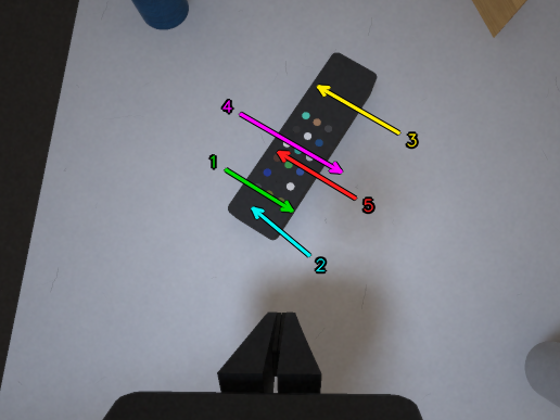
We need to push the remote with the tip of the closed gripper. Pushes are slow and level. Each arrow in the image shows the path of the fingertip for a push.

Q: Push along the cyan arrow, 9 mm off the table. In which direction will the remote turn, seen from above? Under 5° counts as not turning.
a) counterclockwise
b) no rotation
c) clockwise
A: c
